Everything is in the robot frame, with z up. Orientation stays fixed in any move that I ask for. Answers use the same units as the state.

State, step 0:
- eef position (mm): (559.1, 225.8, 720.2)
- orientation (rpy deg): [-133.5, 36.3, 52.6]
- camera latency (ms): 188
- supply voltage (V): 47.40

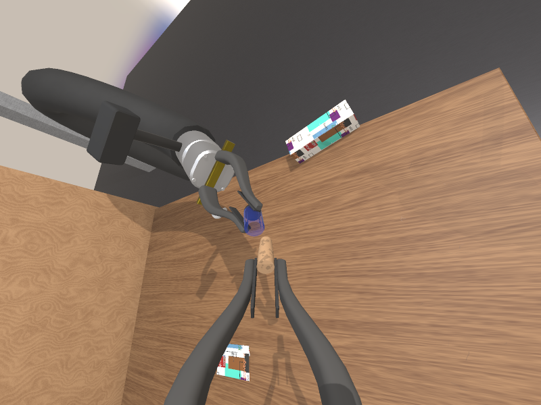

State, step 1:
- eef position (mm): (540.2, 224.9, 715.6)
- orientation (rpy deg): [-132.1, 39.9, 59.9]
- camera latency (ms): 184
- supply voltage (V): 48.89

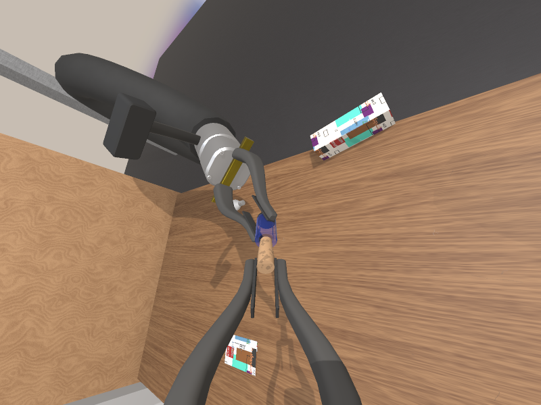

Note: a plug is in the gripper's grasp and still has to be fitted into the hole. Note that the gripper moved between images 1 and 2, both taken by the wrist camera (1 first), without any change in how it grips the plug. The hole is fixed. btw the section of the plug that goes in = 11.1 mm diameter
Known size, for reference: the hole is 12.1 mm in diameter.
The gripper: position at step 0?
(559.1, 225.8, 720.2)

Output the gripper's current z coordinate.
715.6
